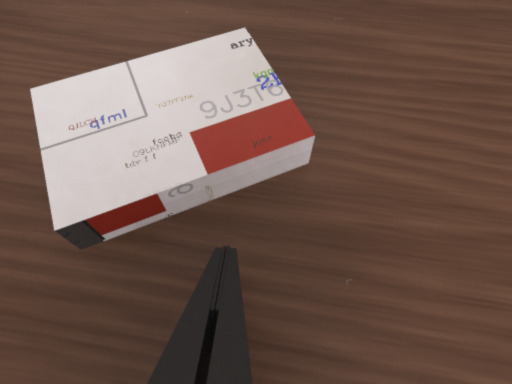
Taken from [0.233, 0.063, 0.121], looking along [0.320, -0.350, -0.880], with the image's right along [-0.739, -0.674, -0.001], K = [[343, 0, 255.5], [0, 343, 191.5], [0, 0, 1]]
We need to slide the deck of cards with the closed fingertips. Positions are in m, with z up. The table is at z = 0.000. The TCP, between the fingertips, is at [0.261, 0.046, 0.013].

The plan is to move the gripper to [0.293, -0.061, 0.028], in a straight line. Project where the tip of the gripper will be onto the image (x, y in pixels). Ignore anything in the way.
[347, 21]

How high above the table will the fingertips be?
0.028 m

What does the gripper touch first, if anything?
The deck of cards
